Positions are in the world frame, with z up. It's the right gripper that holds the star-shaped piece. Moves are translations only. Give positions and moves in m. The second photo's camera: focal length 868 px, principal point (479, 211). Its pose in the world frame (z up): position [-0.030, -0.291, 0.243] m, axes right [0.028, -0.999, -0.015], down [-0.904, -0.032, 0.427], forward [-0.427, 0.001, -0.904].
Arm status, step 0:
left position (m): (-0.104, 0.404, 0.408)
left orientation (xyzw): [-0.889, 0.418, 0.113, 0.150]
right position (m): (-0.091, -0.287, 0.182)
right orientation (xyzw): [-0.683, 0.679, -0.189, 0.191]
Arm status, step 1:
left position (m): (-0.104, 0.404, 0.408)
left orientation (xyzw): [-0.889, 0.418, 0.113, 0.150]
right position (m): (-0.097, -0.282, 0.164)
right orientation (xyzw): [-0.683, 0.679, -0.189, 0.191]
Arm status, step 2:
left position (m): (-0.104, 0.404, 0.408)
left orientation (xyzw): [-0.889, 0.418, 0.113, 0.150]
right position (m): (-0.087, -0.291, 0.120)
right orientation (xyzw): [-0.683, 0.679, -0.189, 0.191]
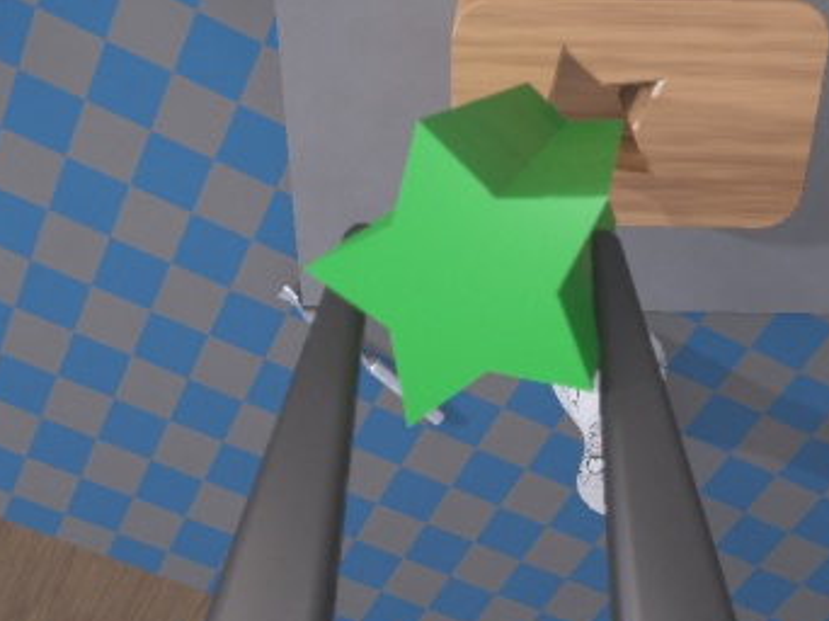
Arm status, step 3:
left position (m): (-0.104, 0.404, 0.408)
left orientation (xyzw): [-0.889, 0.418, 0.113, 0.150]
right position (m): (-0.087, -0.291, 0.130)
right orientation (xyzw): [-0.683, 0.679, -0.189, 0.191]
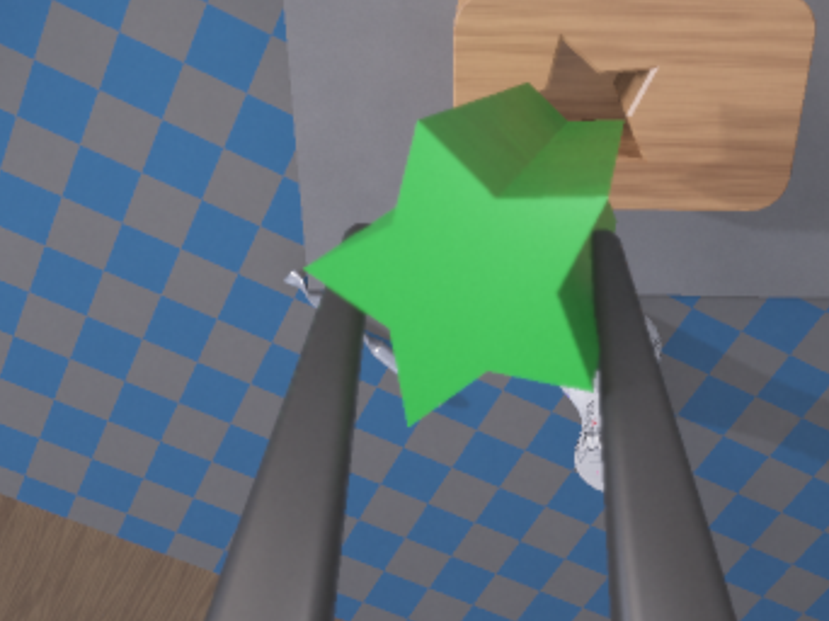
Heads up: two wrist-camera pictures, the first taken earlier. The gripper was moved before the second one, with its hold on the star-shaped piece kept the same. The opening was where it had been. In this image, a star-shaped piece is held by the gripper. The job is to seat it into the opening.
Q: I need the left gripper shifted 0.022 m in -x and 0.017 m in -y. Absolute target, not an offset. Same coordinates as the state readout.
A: (-0.126, 0.387, 0.408)
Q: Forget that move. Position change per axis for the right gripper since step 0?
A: (0.004, -0.004, -0.052)
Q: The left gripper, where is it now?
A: (-0.104, 0.404, 0.408)
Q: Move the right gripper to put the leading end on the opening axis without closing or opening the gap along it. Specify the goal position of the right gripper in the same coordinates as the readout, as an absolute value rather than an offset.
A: (-0.084, -0.301, 0.130)
